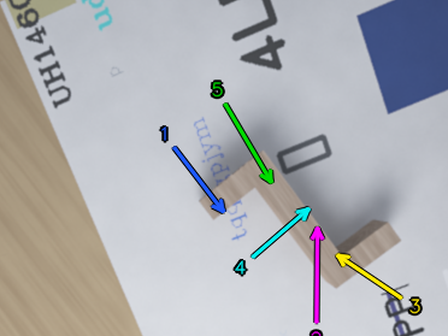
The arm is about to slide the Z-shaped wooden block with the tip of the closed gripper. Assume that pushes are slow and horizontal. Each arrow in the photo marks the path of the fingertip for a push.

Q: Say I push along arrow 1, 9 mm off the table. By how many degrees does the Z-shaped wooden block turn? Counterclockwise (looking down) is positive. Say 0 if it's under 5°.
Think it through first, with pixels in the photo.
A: The push goes from (174, 148) to (222, 210).
In the photo, it goes mostly down.
The center of mass is at (296, 219).
The push's line passes left of the center of mass.
Pushing down, left of the center of mass, turns it counterclockwise.
Answer: 15
